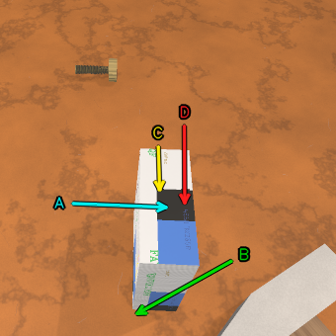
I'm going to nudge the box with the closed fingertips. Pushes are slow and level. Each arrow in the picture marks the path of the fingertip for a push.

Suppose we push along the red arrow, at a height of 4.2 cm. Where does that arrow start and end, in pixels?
From (184, 126) to (184, 202)

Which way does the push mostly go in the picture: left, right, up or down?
down

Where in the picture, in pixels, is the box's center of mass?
(159, 234)

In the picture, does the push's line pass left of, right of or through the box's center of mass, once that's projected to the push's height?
Right of it

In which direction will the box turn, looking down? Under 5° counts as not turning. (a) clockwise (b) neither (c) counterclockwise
a
